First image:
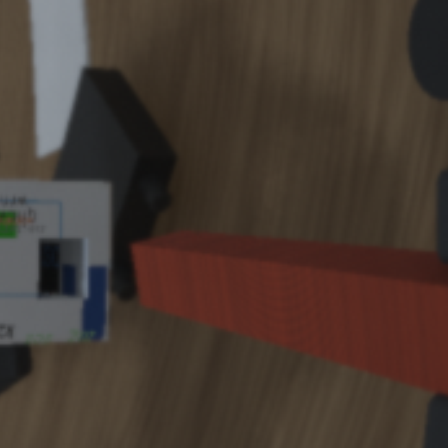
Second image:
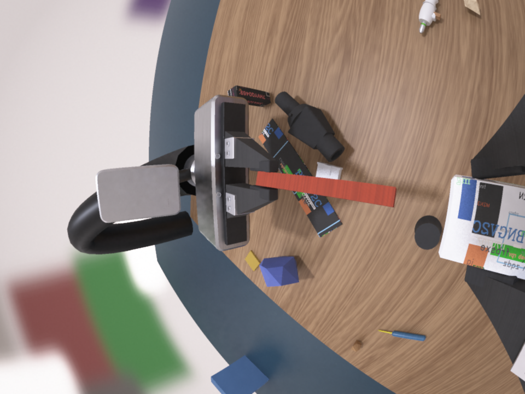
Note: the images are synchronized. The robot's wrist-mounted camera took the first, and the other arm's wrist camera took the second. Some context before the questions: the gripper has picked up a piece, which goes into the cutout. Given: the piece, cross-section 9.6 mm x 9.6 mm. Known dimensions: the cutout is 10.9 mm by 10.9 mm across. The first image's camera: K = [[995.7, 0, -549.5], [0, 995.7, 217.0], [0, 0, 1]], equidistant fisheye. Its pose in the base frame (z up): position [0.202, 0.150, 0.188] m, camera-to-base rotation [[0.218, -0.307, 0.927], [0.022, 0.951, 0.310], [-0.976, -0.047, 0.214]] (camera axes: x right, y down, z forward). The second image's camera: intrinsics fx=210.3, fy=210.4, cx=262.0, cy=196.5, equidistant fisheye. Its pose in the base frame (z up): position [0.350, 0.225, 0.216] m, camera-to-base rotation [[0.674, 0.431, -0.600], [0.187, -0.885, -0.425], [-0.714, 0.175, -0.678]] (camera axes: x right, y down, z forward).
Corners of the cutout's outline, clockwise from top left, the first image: (38, 238), (88, 237), (87, 298), (37, 299)
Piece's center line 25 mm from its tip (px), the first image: (232, 280)
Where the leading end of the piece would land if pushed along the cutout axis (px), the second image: (449, 207)
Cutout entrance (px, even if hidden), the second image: (449, 205)
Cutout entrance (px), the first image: (63, 268)
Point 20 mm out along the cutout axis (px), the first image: (121, 273)
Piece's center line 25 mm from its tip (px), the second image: (349, 190)
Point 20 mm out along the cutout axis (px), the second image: (410, 198)
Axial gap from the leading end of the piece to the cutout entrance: 28.8 mm
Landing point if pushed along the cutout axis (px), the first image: (74, 261)
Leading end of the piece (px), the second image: (394, 197)
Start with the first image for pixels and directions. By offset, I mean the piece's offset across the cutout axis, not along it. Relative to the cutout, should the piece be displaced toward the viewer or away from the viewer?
Toward the viewer
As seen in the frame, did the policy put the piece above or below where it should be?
Above
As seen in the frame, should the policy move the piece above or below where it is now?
Below
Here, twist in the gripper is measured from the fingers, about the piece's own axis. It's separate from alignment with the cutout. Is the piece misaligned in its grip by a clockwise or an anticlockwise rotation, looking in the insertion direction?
Anticlockwise
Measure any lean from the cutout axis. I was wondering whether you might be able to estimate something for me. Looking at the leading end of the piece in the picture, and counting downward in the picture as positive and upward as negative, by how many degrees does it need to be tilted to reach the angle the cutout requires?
+2°
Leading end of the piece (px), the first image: (162, 267)
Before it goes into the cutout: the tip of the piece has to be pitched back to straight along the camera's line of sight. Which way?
Toward the lens
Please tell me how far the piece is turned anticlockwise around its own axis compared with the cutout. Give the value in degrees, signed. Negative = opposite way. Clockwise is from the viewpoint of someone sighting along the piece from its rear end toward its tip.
13
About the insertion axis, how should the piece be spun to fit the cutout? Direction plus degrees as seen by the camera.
CW 13°
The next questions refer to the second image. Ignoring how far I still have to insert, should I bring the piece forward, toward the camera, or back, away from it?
I should bring it forward.
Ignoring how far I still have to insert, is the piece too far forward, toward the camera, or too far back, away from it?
It's too far back.
